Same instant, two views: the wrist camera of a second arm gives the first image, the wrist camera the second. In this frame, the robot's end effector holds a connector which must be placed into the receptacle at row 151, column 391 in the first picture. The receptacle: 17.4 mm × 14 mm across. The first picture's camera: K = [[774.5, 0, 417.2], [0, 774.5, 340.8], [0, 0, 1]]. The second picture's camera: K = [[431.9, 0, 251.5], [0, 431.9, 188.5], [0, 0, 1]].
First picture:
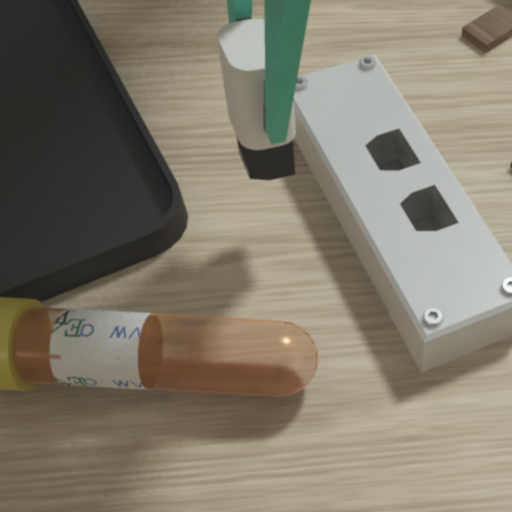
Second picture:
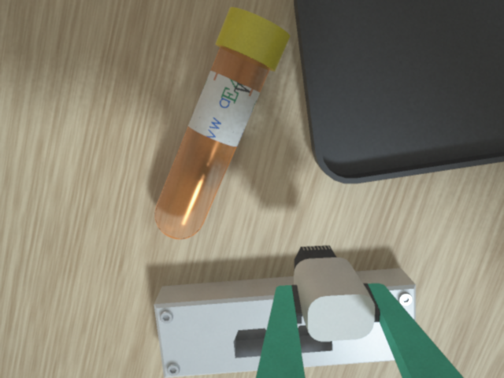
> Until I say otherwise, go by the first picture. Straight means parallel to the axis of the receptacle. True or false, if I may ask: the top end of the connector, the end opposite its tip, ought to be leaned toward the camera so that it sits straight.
True

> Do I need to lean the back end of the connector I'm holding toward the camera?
Yes.

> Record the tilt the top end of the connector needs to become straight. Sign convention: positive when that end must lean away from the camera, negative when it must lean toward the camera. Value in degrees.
-4°

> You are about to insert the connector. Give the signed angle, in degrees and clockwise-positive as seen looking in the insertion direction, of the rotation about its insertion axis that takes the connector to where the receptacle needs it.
-3°

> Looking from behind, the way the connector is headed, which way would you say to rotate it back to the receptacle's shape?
Counterclockwise.

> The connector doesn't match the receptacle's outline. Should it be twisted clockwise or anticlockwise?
anticlockwise

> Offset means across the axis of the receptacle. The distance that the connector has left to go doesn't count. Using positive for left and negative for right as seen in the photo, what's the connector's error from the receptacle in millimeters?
+40.4 mm

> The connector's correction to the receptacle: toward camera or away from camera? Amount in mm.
Away from camera, 13.1 mm.

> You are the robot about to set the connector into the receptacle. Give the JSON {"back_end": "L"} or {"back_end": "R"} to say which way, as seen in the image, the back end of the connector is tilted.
{"back_end": "R"}

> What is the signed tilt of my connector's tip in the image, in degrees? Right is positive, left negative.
-3°

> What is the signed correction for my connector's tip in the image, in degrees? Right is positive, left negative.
3°
